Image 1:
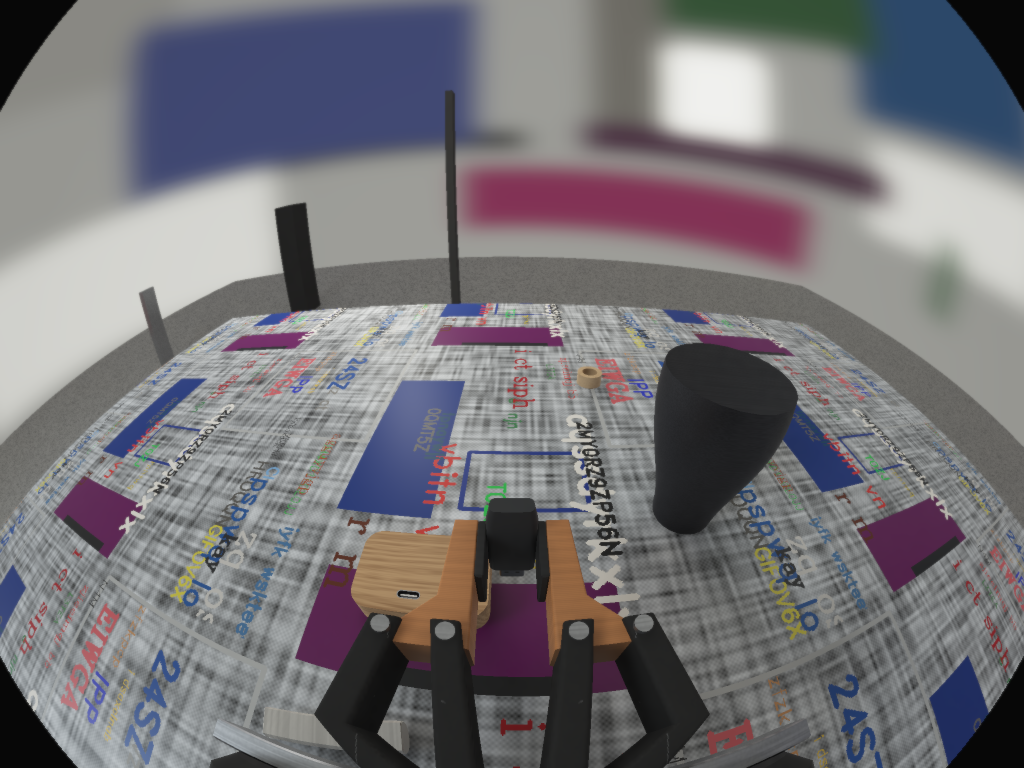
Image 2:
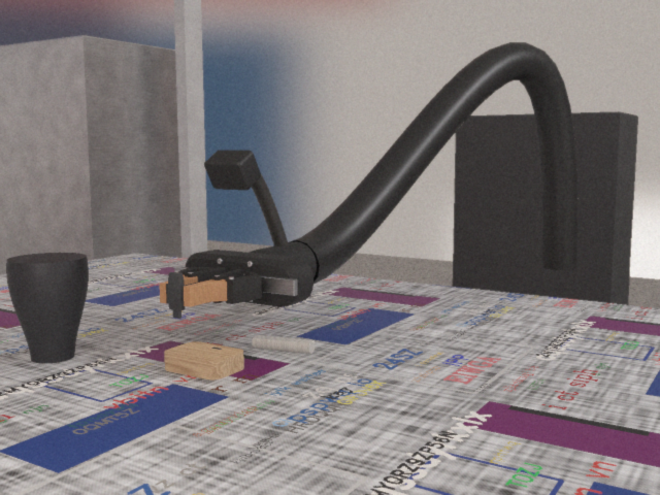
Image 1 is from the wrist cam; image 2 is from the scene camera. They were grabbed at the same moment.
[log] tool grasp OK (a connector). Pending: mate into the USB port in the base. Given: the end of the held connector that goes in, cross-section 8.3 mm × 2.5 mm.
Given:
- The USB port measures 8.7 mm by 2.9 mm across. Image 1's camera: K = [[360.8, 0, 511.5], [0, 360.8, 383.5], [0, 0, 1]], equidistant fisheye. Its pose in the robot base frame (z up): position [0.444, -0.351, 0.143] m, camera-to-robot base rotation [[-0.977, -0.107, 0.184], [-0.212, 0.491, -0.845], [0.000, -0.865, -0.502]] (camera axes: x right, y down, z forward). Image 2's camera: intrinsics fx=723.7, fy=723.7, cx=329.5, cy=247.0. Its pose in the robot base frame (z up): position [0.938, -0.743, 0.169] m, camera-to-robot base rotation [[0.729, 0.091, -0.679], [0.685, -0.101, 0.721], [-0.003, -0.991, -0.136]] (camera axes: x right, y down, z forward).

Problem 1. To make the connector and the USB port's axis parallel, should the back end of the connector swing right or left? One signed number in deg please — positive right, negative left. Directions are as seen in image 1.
0.0
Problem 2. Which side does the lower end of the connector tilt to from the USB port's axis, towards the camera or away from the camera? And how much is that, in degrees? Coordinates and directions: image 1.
0.0°
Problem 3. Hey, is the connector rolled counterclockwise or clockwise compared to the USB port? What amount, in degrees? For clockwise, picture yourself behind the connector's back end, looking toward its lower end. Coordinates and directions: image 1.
0.0°
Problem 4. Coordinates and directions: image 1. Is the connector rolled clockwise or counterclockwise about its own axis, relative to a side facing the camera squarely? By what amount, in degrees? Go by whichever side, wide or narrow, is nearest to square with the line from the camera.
0.0°
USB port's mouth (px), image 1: (408, 594)
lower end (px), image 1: (512, 573)
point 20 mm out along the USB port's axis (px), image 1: (396, 569)
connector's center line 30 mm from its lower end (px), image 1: (512, 520)
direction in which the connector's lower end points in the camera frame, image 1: [0.00, 0.86, 0.50]
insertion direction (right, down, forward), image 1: [0.00, 0.86, 0.50]
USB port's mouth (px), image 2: (216, 348)
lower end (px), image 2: (177, 317)
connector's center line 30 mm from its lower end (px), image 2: (176, 281)
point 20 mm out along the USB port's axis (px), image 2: (216, 323)
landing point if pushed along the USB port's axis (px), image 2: (178, 341)
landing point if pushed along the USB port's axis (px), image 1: (512, 598)
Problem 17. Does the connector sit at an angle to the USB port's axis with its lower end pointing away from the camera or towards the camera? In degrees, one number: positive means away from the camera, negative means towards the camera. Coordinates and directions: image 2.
0.0
